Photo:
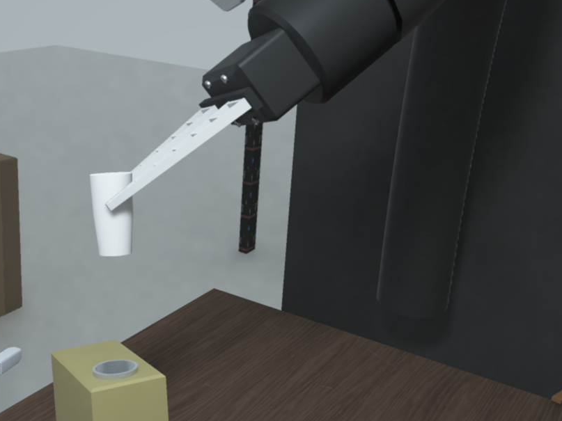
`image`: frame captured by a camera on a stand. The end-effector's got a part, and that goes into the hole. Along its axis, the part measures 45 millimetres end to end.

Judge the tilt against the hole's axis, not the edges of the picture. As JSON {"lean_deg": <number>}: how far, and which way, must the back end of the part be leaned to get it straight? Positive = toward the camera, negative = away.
{"lean_deg": 3}
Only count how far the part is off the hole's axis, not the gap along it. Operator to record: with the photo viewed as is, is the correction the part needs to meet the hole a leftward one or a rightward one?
Leftward
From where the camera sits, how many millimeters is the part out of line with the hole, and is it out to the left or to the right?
4.7 mm, to the right
